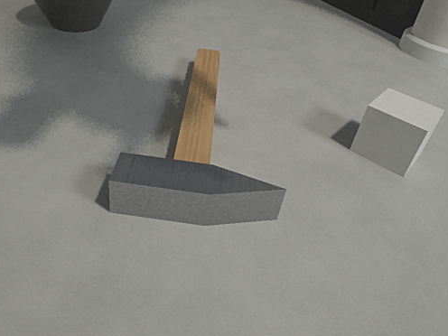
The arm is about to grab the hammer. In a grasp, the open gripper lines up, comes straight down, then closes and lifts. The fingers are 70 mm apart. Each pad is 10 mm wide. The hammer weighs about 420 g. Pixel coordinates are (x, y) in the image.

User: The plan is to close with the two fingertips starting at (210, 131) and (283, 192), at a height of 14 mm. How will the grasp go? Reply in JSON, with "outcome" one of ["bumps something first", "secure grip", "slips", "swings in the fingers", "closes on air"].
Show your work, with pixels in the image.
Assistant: Way in: a finger hits the hammer at (202, 125).
Answer: {"outcome": "bumps something first"}
